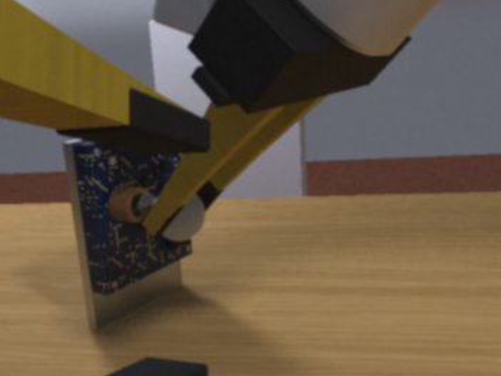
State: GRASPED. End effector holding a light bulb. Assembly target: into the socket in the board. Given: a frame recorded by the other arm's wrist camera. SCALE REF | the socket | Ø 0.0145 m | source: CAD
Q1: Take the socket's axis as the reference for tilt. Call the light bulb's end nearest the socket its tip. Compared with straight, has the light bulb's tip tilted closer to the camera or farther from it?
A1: Farther from the camera.
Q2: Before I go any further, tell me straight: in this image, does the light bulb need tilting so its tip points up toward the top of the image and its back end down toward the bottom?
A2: No
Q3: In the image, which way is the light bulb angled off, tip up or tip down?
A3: Tip up
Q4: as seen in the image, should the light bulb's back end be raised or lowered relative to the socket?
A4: it should be raised.
